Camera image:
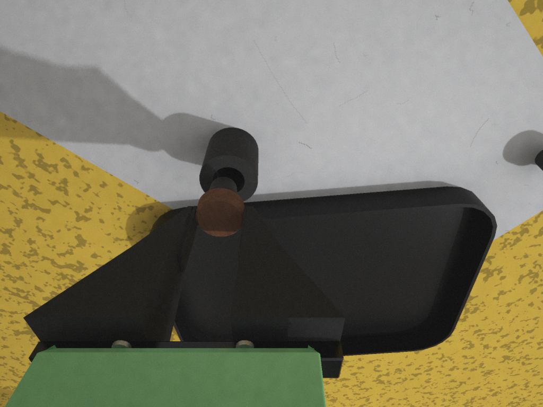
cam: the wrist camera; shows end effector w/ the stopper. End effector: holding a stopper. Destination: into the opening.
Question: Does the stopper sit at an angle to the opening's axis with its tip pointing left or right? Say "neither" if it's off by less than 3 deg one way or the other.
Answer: neither
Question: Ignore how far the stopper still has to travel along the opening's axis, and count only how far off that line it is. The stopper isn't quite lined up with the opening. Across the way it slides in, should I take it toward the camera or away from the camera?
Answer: toward
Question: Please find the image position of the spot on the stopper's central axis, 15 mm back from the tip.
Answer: (221, 204)
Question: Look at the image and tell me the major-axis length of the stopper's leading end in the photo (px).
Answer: 26 px
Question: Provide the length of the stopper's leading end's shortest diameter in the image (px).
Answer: 22 px
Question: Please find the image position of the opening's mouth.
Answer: (228, 180)
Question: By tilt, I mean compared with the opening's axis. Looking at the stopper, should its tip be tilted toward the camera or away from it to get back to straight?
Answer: toward
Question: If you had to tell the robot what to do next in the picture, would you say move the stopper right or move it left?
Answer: I'd say move it right.
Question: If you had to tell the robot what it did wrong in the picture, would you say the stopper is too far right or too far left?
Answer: I'd say it's too far left.
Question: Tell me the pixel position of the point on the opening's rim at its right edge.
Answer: (244, 183)
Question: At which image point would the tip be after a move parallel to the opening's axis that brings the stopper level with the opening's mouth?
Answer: (224, 186)
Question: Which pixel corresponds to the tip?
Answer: (223, 187)
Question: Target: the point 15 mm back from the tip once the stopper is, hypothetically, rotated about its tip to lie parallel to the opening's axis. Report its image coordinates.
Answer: (220, 205)
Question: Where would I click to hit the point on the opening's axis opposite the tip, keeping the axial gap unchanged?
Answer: (228, 182)
